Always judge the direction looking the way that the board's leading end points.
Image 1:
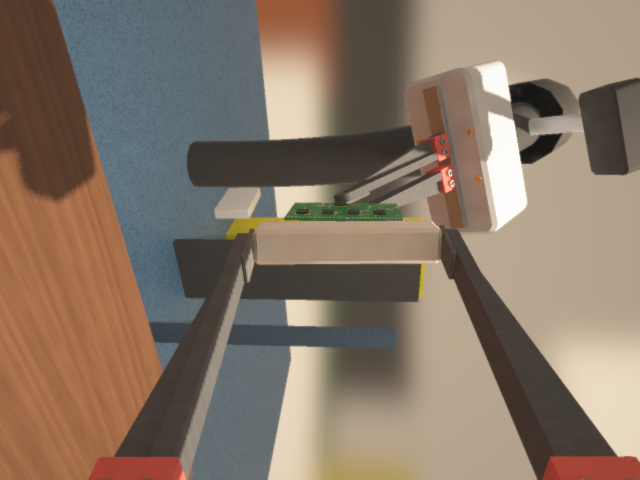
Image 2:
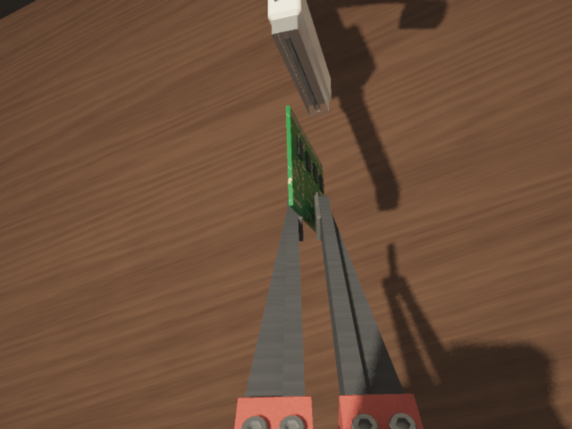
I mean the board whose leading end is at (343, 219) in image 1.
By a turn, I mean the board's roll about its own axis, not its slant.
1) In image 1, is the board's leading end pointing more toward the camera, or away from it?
toward
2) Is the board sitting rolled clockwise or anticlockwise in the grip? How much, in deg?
anticlockwise, 15.2°
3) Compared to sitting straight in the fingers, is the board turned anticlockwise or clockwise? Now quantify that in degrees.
anticlockwise, 15.2°
